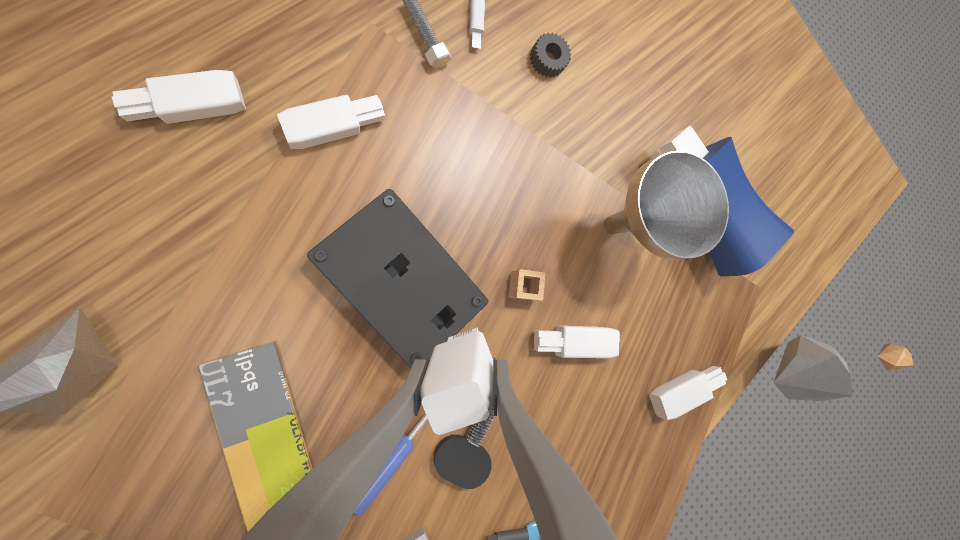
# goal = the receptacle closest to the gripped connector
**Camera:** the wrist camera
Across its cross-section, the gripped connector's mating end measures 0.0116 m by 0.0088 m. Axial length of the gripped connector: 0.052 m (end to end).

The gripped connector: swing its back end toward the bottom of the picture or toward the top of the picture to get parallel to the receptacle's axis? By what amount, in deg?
14 degrees up
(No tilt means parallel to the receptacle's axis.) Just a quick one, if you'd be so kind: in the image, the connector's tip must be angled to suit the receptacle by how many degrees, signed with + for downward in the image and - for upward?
+14°
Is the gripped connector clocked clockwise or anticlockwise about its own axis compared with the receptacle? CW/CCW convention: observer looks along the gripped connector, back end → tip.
Clockwise
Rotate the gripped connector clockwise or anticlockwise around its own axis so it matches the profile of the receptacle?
Anticlockwise
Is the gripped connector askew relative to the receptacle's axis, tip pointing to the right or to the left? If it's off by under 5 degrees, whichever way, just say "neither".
Right
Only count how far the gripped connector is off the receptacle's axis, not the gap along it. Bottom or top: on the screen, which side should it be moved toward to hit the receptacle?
top
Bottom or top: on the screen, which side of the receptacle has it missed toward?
bottom
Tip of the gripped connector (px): (465, 340)
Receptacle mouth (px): (443, 317)
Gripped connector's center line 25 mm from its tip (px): (461, 366)
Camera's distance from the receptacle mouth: 23.0 cm
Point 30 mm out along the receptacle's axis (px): (455, 320)
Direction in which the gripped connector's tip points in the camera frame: [0.00, -0.17, 0.99]
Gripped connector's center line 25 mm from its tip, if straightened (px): (483, 347)
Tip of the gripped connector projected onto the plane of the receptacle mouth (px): (437, 328)
